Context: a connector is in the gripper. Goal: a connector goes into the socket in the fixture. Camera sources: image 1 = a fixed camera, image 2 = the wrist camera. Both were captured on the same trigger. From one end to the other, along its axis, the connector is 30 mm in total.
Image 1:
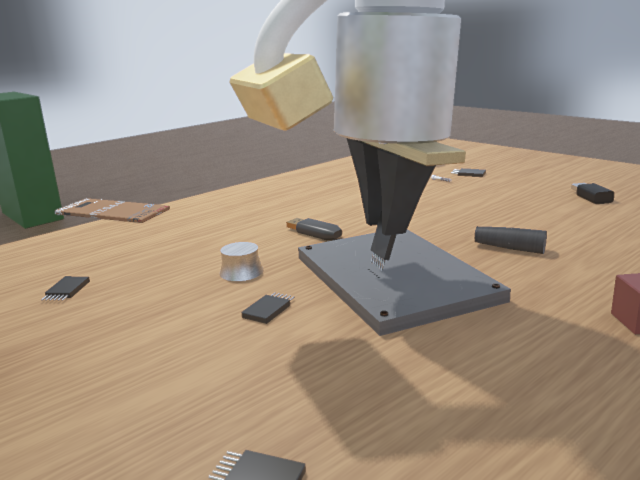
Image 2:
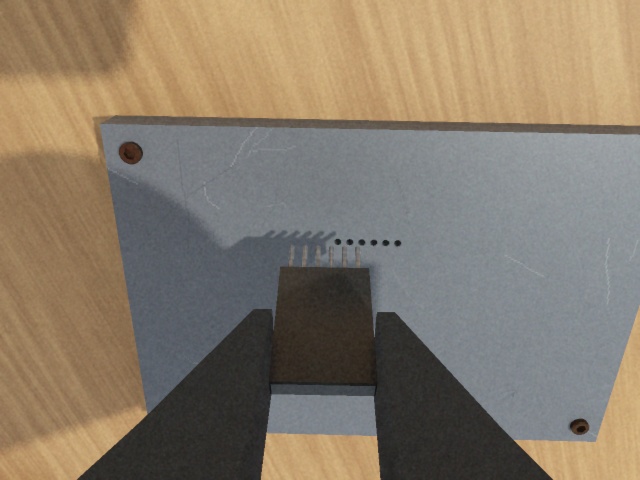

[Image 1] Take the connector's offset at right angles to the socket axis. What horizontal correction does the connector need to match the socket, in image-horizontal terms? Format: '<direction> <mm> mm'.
left 1.6 mm
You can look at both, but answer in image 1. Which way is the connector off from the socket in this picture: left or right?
right
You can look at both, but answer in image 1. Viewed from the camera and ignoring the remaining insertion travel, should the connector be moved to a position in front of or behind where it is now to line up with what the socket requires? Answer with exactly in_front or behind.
behind
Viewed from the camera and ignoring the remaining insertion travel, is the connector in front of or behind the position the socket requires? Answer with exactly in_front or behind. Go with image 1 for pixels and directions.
in_front
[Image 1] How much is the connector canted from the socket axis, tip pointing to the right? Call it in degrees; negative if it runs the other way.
-16
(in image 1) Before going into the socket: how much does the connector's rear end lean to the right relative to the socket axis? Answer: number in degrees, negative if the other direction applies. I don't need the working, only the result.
16
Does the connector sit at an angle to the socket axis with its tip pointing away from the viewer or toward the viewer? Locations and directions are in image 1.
toward
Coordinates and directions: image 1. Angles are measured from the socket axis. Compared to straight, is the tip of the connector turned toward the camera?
Yes
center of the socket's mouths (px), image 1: (373, 273)
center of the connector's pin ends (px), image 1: (376, 266)
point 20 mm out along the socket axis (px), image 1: (373, 241)
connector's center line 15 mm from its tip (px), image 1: (383, 241)
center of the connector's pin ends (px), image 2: (324, 247)
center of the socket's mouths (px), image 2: (367, 242)
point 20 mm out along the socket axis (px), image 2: (375, 292)
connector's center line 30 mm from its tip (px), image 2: (323, 387)
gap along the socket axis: 8.4 mm
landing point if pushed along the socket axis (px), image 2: (325, 229)
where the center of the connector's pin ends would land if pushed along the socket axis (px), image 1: (376, 280)
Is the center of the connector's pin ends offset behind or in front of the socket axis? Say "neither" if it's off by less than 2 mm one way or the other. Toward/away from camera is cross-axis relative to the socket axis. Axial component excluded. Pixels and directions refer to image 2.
in front
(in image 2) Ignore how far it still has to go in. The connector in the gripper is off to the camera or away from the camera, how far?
To the camera, 3.7 mm.
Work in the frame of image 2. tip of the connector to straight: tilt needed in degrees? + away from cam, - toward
+18°
